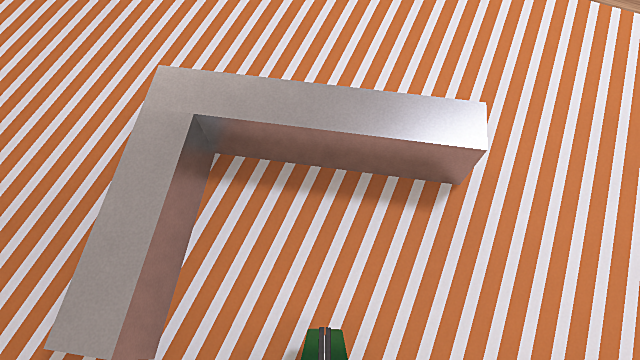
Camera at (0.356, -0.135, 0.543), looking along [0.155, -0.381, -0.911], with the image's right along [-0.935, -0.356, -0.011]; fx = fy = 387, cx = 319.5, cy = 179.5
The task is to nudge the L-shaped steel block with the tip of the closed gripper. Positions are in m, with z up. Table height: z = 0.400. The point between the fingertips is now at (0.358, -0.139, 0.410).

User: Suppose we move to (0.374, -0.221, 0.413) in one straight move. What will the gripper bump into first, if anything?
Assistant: The L-shaped steel block
